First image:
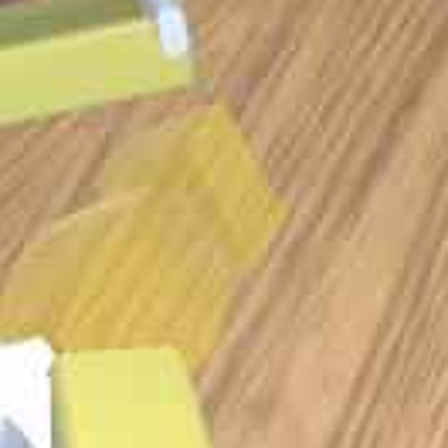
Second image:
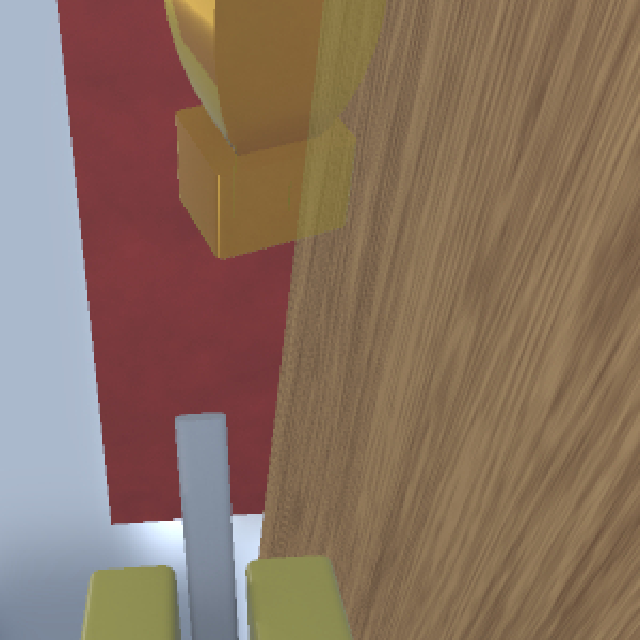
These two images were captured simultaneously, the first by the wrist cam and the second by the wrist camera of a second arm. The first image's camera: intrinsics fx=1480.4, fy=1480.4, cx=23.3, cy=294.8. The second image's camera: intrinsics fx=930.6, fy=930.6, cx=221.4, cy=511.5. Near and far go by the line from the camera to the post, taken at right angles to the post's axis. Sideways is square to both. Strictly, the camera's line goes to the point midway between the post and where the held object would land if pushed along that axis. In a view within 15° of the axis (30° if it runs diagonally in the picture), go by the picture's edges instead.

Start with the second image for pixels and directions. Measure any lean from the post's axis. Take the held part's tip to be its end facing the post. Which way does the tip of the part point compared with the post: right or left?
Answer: Left

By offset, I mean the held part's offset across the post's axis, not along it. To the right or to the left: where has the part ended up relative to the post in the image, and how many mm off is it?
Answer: To the right, 9.2 mm

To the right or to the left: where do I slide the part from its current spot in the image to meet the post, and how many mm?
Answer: To the left, 9.2 mm

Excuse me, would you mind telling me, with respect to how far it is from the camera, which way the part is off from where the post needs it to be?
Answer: Too near the camera

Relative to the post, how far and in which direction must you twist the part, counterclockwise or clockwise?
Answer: Twist it 18° clockwise.

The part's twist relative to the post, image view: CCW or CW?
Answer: CCW

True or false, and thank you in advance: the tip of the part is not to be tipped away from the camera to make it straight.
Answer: True
